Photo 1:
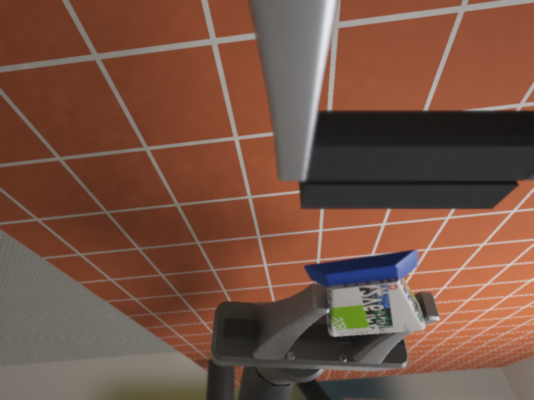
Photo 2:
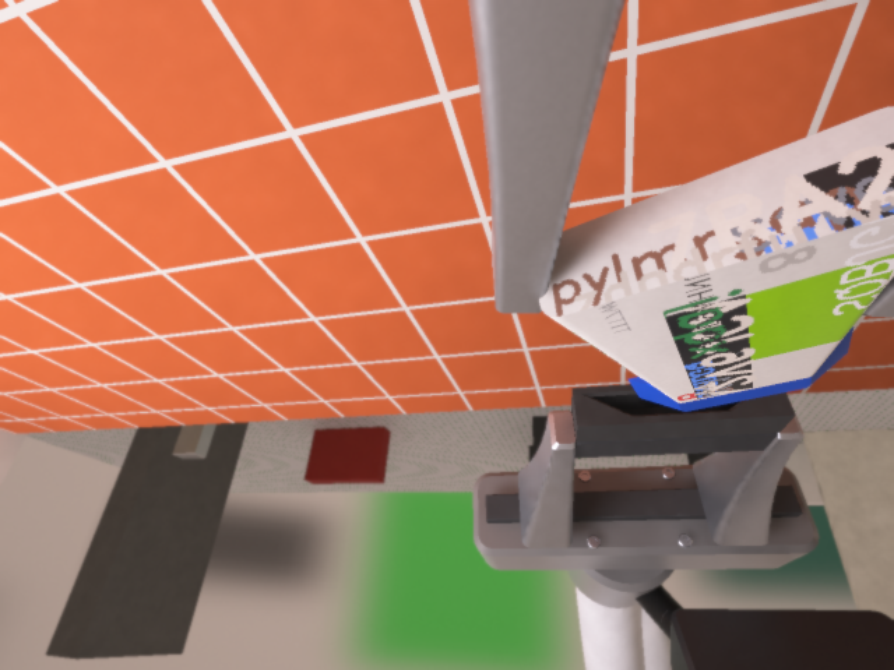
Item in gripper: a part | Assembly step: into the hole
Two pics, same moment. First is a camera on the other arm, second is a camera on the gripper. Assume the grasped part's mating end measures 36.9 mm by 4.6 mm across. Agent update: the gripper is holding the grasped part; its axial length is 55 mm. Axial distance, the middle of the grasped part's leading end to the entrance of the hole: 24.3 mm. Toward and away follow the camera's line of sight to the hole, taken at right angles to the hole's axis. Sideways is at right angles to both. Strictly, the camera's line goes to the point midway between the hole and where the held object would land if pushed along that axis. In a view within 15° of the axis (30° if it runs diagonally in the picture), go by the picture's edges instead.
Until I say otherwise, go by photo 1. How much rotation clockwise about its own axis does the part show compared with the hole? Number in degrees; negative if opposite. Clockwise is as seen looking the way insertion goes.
-1
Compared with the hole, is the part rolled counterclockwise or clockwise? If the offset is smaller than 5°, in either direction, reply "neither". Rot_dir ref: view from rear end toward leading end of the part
neither
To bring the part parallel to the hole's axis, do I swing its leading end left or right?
right
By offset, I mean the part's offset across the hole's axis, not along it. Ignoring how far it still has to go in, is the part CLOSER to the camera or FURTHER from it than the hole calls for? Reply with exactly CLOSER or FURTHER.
CLOSER
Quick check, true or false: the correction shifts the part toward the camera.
False
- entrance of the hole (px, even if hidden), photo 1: [391, 192]
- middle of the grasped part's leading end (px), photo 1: [358, 263]
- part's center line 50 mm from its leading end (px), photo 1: [371, 314]
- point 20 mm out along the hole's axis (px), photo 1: [370, 229]
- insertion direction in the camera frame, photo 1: [0.00, -0.59, -0.81]
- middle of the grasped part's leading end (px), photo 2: [739, 390]
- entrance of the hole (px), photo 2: [677, 400]
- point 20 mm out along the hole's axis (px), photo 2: [695, 359]
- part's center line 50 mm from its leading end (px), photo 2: [712, 246]
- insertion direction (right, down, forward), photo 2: [0.18, 0.57, 0.80]
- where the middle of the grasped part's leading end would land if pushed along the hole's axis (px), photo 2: [708, 438]
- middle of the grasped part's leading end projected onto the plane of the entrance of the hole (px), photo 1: [382, 224]
